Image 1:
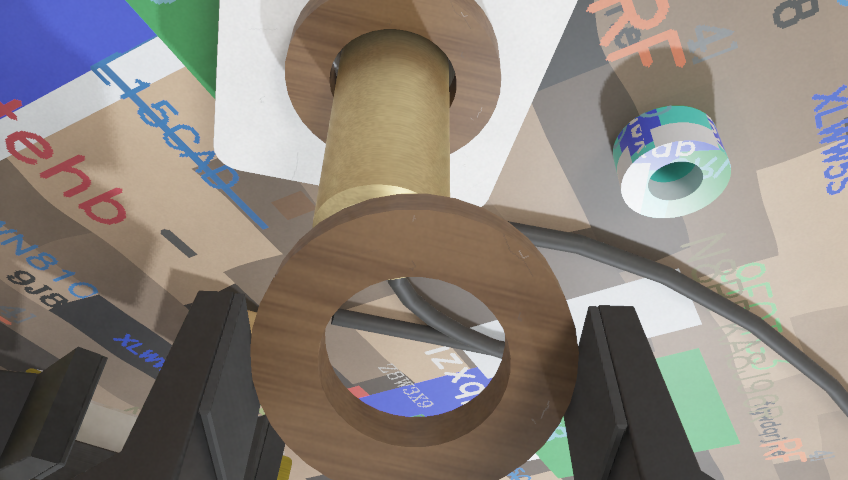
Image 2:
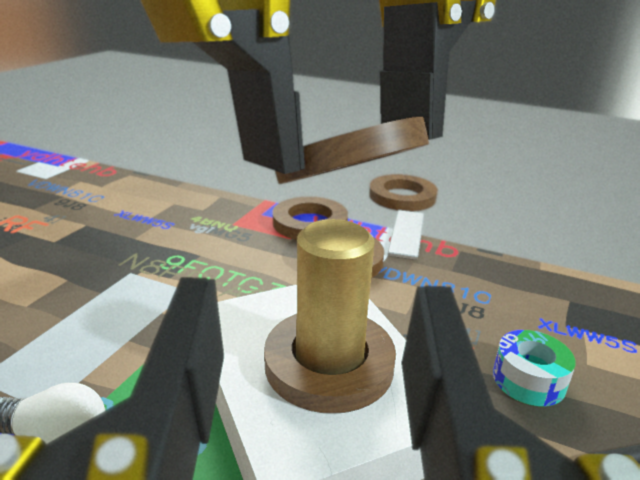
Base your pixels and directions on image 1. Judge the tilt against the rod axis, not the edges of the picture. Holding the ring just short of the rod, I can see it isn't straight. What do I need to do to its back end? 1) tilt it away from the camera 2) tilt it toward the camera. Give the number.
1

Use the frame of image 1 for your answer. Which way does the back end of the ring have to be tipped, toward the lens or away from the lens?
Away from the lens

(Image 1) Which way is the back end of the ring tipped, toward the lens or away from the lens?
Toward the lens

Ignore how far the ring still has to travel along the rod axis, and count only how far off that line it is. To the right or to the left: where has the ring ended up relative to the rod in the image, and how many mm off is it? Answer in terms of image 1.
To the right, 6.5 mm

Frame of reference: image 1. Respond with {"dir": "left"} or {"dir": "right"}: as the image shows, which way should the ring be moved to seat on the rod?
{"dir": "left"}

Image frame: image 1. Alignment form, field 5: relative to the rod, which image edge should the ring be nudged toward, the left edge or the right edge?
Left edge

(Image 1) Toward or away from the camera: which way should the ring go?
Away from the camera

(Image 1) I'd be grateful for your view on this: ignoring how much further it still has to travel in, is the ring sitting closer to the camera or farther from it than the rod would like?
closer

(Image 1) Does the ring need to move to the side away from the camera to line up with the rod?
Yes
